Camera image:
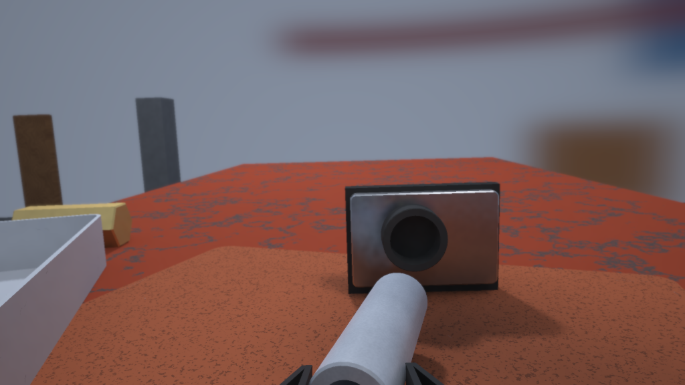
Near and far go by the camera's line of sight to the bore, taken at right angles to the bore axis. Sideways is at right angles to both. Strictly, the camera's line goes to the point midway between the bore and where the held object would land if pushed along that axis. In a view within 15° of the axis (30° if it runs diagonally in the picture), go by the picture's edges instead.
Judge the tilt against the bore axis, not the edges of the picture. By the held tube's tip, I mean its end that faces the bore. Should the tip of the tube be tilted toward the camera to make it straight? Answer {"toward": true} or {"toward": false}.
{"toward": true}

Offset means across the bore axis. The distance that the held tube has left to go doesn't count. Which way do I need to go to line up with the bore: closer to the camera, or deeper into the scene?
Closer to the camera.

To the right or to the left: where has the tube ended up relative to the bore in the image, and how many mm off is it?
To the left, 17 mm

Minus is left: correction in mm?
17 mm

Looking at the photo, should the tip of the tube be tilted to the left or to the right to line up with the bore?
To the left.
